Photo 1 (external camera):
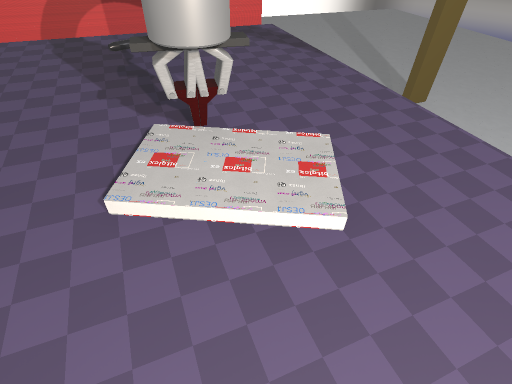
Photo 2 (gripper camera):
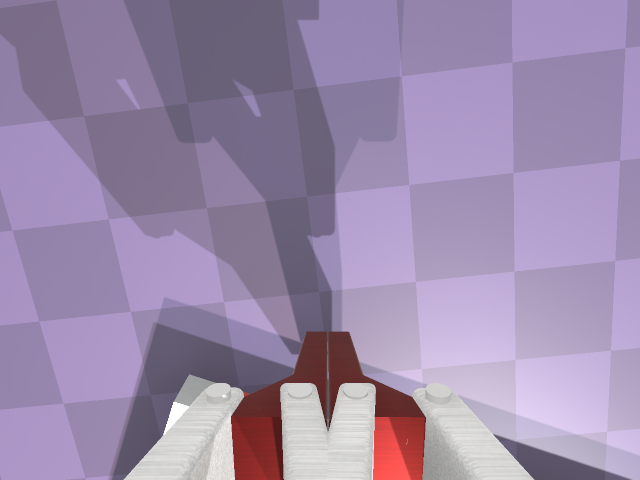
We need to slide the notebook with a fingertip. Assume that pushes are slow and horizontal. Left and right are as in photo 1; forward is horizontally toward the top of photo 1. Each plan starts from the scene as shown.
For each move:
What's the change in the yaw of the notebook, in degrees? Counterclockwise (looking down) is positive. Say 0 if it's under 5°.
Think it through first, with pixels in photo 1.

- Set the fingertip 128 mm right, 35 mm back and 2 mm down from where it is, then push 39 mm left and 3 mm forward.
Center of mass: (233, 168)
Path: (348, 147) to (301, 144)
Looking along the push, its line passes 42 mm right of the center of mass.
Pushing on the right turns it counterclockwise.
Answer: 12

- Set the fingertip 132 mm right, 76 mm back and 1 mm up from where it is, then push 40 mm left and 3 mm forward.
Center of mass: (233, 168)
Path: (367, 174) to (312, 170)
Looking along the push, its line passes 1 mm right of the center of mass.
That leaves almost no lever to turn it.
Answer: 0

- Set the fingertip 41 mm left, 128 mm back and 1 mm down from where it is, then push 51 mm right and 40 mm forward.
Center of mass: (233, 168)
Path: (97, 225) to (195, 184)
Looking along the push, its line passes 1 mm left of the center of mass.
The fingertip meets that side 48° from head-on, so it slides along it, and the force ends up left of the center of mass.
That turns it clockwise.
Answer: -16

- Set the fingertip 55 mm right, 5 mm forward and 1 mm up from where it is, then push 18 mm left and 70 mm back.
Center of mass: (233, 168)
Path: (259, 118) to (236, 163)
The line of the push goes through the center of mass.
That leaves almost no lever to turn it.
Answer: 0

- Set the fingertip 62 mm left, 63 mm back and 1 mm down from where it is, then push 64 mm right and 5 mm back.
Center of mass: (233, 168)
Path: (104, 160) to (188, 165)
The line of the push goes through the center of mass.
That leaves almost no lever to turn it.
Answer: 0

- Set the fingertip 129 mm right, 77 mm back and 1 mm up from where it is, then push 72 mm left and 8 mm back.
Center of mass: (233, 168)
Path: (363, 175) to (263, 181)
Looking along the push, its line passes 18 mm left of the center of mass.
Pushing on the left turns it clockwise.
Answer: -7
